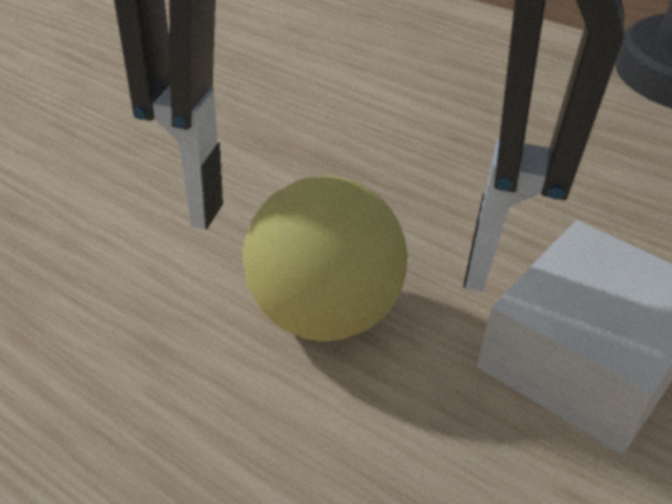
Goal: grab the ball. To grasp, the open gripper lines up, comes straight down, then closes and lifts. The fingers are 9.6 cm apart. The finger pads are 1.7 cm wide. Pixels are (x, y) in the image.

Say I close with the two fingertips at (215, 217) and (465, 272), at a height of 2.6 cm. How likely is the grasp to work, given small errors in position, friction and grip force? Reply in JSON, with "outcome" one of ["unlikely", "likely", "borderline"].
{"outcome": "likely"}
